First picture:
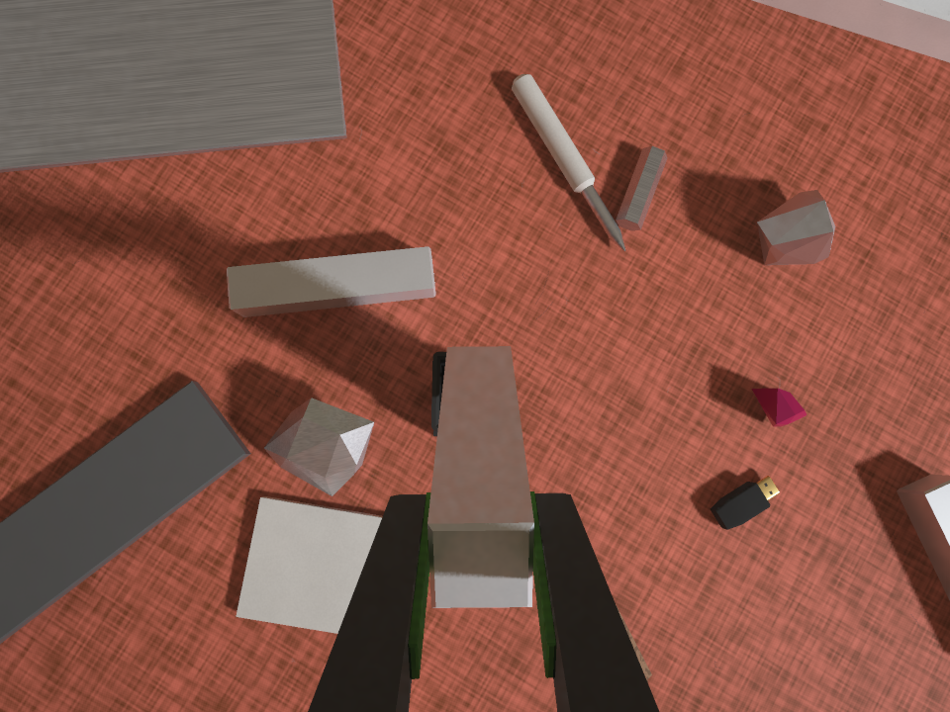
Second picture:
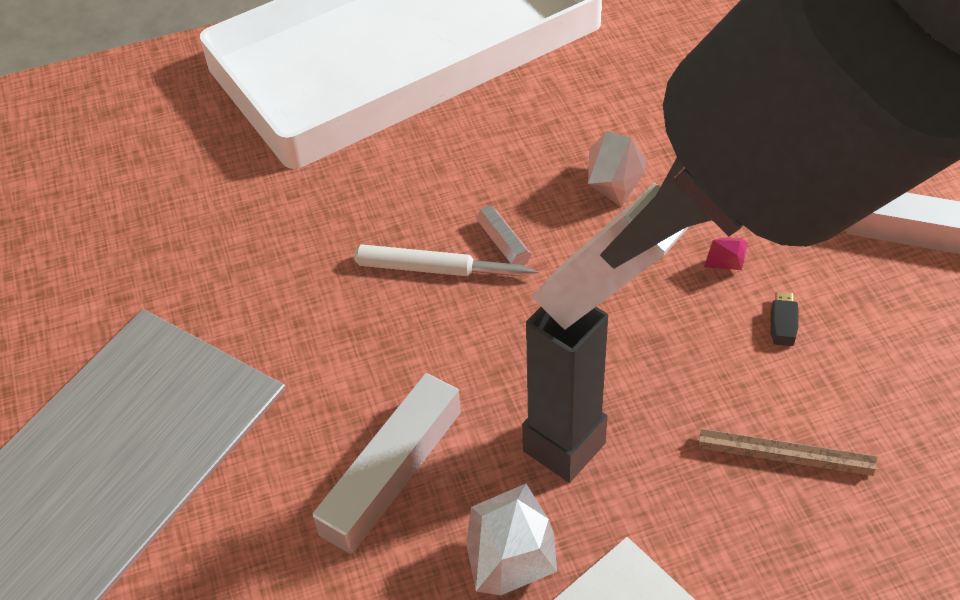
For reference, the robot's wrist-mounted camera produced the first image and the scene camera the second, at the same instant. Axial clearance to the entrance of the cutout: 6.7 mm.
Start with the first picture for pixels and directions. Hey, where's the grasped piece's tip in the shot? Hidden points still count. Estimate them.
(479,374)

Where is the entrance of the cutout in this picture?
(471,391)

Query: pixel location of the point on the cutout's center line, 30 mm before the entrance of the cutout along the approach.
(475,382)

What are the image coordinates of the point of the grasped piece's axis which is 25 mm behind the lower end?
(479,416)

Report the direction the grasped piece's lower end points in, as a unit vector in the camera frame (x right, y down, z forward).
[0.00, -0.37, 0.93]

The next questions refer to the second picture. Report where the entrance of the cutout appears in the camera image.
(567,319)

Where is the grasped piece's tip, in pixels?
(561,298)

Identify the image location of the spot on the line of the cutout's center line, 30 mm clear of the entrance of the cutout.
(568,264)

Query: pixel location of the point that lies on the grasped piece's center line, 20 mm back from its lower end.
(582,280)

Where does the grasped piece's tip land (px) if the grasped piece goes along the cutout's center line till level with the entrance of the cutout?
(560,310)

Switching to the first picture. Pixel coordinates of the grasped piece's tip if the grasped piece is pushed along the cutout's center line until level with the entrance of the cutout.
(478,376)

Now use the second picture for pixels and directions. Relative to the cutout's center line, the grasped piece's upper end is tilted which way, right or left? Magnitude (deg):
22° right

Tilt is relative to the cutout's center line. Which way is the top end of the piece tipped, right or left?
It's tipped right.

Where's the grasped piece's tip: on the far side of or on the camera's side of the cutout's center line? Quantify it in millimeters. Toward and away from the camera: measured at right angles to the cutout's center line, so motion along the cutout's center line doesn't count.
3.9 mm to the far side

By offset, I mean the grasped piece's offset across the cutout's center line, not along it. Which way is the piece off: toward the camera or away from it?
Away from the camera, 3.9 mm.

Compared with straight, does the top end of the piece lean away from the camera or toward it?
toward

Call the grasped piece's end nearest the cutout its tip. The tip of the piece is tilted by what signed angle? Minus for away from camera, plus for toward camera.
-19°

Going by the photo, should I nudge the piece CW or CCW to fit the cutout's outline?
Nudge it 2° CW.

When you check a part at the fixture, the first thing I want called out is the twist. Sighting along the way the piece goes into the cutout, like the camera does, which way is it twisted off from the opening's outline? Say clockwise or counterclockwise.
counterclockwise
